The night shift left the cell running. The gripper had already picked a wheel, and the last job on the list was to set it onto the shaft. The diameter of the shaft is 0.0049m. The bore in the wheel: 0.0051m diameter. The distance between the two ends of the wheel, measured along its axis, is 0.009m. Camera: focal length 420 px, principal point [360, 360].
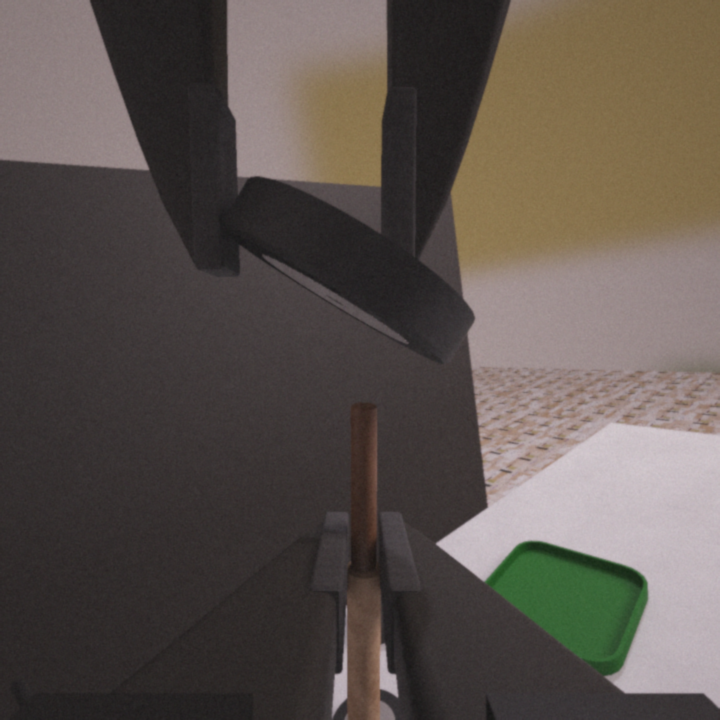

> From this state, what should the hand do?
Swing the wheel's back end 31 degrees left and 5 degrees closer to the camera, pivoting on its leading end. Move the wheel 5.0 mm right and 3.0 mm closer to the camera. Then slide it straight on.
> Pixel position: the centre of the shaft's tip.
[363, 405]
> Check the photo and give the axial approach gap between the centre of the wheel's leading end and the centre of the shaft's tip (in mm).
18.9
